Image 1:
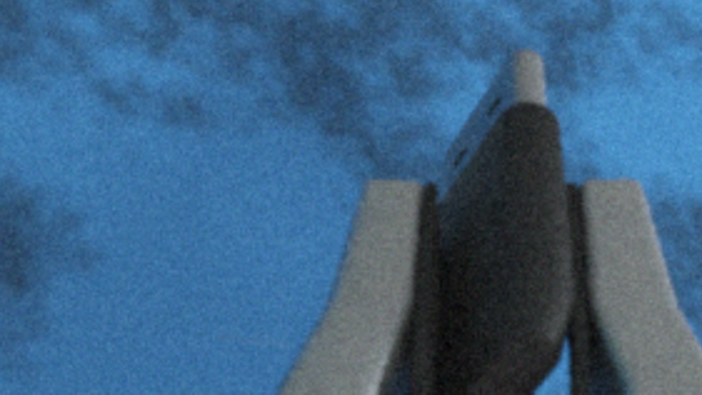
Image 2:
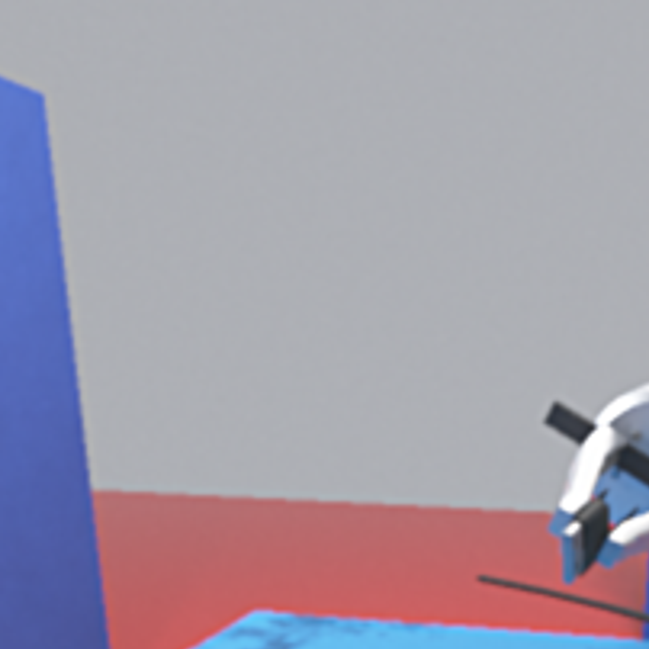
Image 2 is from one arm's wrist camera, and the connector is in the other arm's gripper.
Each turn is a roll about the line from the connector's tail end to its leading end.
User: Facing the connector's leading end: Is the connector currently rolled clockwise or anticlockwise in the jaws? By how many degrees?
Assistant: Anticlockwise, 28.3°

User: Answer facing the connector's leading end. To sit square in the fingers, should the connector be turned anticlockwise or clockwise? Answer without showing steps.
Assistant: Clockwise

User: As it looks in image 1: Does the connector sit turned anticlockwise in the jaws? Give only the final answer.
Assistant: No
